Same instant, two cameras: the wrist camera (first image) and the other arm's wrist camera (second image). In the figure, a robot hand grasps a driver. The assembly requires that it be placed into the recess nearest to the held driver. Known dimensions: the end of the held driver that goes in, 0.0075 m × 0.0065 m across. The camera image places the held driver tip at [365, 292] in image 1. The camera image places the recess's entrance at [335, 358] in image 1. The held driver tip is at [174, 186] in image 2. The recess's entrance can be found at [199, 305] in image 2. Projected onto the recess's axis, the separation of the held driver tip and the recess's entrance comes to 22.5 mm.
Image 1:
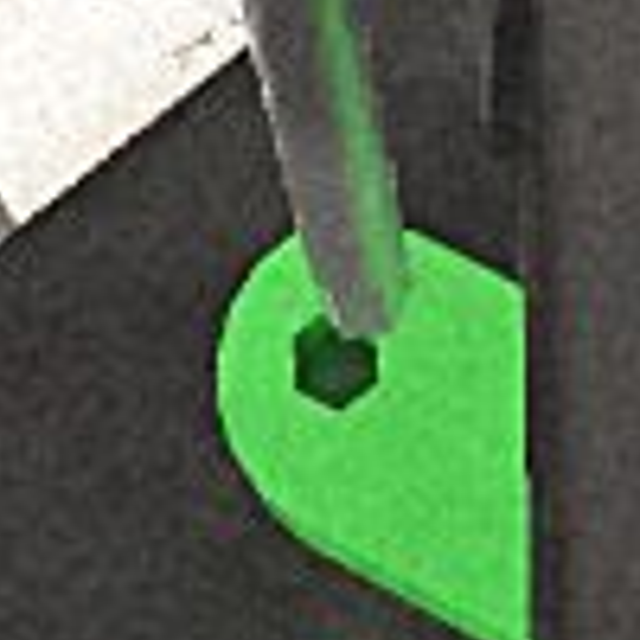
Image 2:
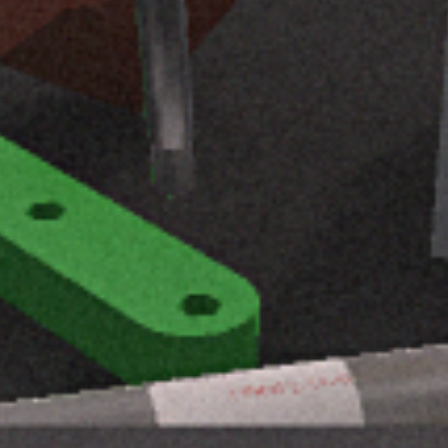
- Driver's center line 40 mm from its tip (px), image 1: [315, 67]
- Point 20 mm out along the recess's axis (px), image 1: [314, 306]
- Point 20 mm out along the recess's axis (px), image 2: [198, 203]
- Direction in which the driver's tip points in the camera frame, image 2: [0.00, 0.77, 0.64]
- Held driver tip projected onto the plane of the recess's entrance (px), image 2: [176, 301]
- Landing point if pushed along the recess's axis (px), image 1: [384, 352]
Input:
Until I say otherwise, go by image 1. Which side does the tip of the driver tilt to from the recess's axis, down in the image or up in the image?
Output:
Down
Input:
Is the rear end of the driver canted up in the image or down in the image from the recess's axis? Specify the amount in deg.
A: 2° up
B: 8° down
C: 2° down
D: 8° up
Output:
D
